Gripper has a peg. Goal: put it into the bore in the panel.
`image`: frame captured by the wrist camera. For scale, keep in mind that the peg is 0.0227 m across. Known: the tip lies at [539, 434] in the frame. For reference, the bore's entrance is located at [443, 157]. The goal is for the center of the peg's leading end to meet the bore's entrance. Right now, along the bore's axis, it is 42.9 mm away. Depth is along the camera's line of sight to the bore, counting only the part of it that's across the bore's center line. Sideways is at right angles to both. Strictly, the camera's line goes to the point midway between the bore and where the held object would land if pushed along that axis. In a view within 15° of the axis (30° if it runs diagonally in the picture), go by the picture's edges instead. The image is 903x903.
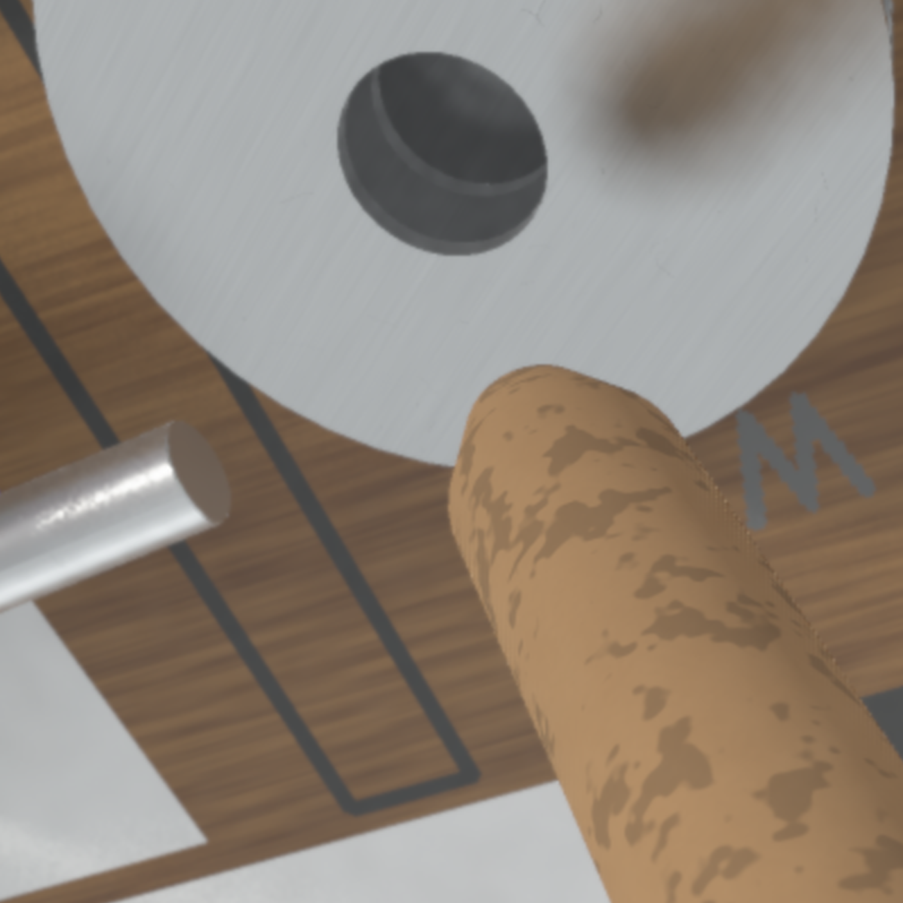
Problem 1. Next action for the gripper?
Swing the peg's back end 18 deg to the left and 11 deg further from the camera, pivoting on its tip. Move the peg 19 mm to the left and 3 mm nearer to the camera. Then slide it straight in.

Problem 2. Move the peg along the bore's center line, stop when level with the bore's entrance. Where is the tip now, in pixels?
[592, 254]

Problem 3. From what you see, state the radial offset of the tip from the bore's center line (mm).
19
